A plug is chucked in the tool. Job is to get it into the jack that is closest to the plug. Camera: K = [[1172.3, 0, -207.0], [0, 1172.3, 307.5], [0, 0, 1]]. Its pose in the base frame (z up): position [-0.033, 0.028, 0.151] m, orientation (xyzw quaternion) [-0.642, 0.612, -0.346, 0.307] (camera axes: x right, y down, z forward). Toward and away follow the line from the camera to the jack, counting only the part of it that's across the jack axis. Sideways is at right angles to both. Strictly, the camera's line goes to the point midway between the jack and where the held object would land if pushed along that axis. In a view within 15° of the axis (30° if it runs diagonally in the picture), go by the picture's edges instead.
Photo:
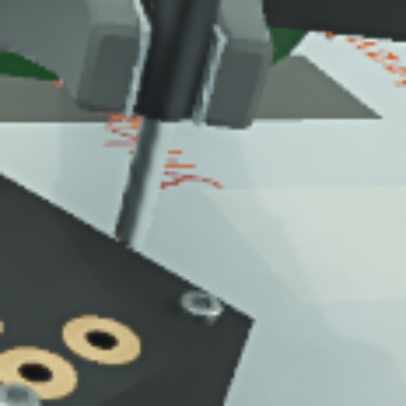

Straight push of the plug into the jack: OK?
Yes. It's lined up and straight, so guide it straight in.
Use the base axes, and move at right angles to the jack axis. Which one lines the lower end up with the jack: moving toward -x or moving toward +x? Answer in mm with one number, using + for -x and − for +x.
0
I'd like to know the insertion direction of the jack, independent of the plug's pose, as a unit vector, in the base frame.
[0.00, 0.00, -1.00]
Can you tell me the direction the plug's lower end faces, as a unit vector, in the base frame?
[-0.01, -0.03, -1.00]
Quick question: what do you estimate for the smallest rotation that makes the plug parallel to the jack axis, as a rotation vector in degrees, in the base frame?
[2, 0, 0]
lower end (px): (129, 240)
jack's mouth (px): (101, 339)
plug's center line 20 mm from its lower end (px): (164, 92)
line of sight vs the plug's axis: 61°
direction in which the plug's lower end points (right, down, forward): [-0.04, 0.82, 0.57]
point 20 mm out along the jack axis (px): (137, 210)
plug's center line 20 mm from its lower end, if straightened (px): (169, 93)
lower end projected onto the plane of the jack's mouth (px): (101, 340)
